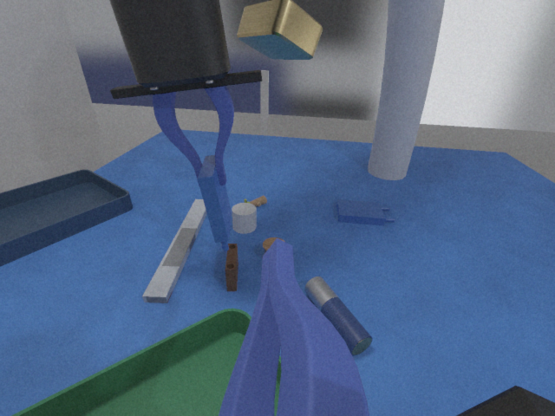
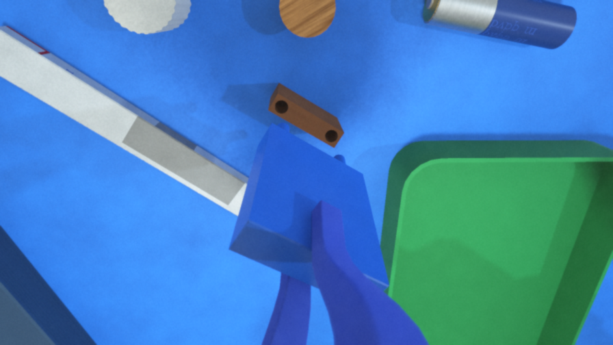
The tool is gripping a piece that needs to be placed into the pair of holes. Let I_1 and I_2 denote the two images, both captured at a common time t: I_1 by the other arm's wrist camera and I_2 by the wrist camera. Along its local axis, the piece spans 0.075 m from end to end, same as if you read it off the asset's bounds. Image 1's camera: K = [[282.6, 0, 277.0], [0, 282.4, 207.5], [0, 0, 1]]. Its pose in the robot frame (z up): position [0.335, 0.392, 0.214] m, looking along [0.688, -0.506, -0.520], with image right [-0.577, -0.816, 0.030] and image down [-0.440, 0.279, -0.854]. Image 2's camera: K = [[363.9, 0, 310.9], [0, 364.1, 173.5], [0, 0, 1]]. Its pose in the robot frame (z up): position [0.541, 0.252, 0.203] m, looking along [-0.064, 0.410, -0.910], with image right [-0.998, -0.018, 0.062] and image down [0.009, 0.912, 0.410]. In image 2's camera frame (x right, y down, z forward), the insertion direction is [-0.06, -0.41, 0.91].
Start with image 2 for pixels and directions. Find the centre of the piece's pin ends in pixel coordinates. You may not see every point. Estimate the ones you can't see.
(311, 144)

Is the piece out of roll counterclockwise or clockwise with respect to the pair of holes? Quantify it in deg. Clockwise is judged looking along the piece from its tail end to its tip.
0°

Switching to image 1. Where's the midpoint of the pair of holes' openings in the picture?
(231, 255)

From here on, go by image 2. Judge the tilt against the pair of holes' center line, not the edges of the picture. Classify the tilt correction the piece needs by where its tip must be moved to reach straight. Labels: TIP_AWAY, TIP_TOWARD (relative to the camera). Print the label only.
TIP_AWAY

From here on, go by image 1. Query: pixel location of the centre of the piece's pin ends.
(227, 239)

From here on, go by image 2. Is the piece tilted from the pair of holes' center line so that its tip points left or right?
right

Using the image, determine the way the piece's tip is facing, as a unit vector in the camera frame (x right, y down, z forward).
[0.00, -0.51, 0.86]

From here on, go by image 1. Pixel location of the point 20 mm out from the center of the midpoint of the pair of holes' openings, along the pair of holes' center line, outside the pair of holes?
(230, 239)

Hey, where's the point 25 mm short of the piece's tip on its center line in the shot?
(221, 217)

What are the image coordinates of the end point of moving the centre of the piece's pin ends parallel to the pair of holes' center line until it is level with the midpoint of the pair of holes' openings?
(228, 257)

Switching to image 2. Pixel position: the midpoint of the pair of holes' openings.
(307, 121)

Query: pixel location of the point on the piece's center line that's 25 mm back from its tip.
(311, 173)

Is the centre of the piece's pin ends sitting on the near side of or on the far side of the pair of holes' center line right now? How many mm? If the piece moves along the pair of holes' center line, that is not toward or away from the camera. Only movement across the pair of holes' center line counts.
4 mm to the far side

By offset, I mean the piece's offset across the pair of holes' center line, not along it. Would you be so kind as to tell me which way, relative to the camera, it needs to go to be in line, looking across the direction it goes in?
Toward the camera

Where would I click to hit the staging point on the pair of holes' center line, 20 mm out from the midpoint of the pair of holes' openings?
(309, 134)

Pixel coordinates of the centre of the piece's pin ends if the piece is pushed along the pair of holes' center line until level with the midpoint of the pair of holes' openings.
(308, 129)

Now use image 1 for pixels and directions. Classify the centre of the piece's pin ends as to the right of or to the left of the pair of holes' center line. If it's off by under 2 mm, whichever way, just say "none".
left
